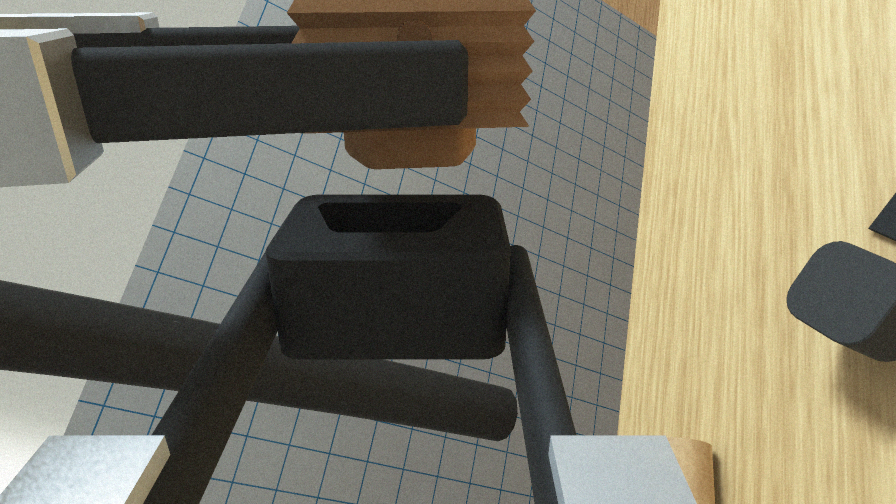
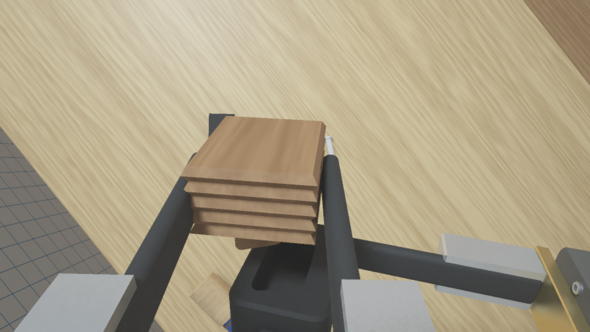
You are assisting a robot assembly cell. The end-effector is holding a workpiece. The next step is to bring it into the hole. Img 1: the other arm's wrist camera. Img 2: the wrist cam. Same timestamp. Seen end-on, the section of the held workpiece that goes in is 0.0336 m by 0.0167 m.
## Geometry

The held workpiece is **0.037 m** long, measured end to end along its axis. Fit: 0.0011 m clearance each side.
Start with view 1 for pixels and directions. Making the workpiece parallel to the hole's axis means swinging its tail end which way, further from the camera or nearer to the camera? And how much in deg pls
1 degree nearer

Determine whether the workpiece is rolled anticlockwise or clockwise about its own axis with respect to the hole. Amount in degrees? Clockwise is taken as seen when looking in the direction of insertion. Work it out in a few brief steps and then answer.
Across its leading end, its midline runs from [349, 161] to [475, 156]
Matched to the hole, that would run from [349, 159] to [475, 158]
So it's rolled about 7° anticlockwise
So: 7 degrees anticlockwise

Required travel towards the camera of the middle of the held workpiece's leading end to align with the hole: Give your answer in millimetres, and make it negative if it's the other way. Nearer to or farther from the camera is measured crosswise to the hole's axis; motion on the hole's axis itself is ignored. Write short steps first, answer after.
View 1: leading end at [412, 158], hole at [387, 216]
View 2: leading end at [265, 224], hole at [287, 260]
Let g be the gap along the axis, d the offset away from view 1's camera, and s the offset to the right in view 1
s ≈ 6.7 mm
In view 1 it looks 14.0 mm out along the axis: 0.92 g + 0.38 d - 0.01 s = 14.0
In view 2 it looks -9.0 mm across the axis (right is positive): -0.99 d + 0.15 s = -9.0
Solving: g = 11.1 mm, d = 10.1 mm
So: 10.1
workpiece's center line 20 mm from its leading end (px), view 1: [410, 75]
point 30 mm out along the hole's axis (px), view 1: [381, 88]
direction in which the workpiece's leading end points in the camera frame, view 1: [0.00, 0.91, 0.42]
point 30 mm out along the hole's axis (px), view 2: [288, 196]
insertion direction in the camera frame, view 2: [-0.03, 0.88, 0.48]
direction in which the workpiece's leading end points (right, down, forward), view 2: [-0.01, 0.88, 0.48]
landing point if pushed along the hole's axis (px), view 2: [265, 246]
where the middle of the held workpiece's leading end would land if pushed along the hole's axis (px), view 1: [414, 200]
